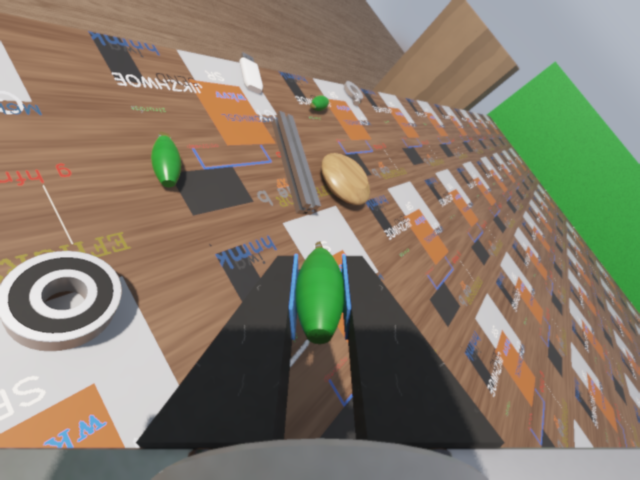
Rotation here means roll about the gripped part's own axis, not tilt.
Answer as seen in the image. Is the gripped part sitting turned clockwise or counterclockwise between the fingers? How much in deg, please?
Counterclockwise, 18 degrees

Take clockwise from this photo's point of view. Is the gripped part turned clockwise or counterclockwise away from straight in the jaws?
Counterclockwise

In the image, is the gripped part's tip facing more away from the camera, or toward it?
Away
